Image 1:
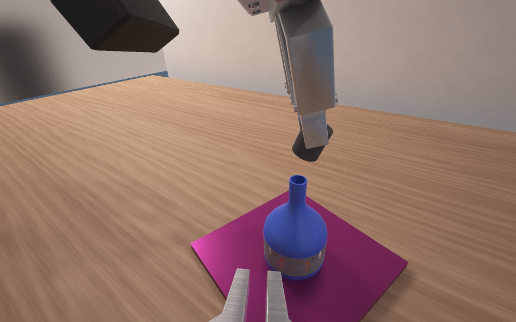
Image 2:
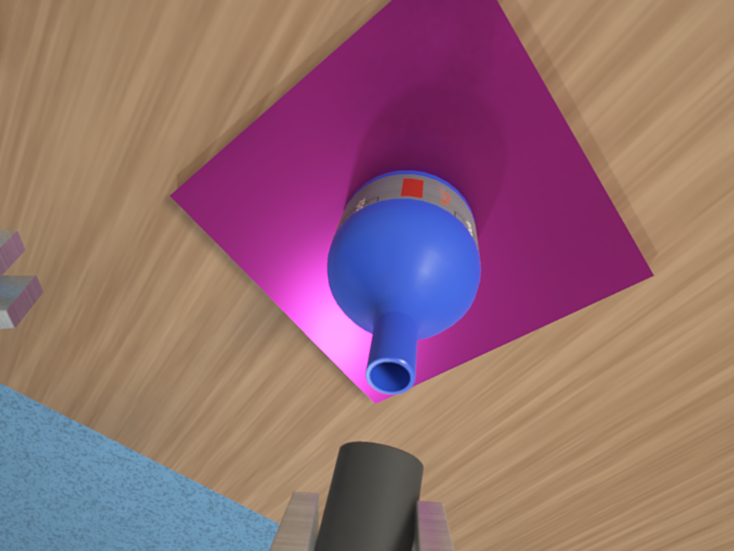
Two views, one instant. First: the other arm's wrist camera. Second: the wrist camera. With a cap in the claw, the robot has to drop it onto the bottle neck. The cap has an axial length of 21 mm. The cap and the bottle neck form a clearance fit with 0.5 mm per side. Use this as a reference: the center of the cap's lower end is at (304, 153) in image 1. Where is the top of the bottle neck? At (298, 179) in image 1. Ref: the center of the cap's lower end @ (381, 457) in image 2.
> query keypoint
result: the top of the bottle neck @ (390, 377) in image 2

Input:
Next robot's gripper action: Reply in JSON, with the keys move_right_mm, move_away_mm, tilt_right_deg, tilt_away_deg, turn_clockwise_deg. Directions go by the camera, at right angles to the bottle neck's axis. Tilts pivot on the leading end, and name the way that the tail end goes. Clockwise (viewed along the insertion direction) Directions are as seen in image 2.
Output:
{"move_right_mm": -0.2, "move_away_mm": -3.0, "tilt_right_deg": 4, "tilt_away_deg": -20, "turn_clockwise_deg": 0}
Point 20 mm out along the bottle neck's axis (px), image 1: (299, 154)
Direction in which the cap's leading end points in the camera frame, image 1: [-0.32, 0.77, 0.56]
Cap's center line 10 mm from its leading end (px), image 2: (371, 508)
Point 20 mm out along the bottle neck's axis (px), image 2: (381, 444)
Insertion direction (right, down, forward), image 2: [0.12, -0.53, 0.84]
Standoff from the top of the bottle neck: 20.9 mm
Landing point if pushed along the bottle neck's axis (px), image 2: (389, 386)
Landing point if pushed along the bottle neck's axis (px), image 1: (302, 179)
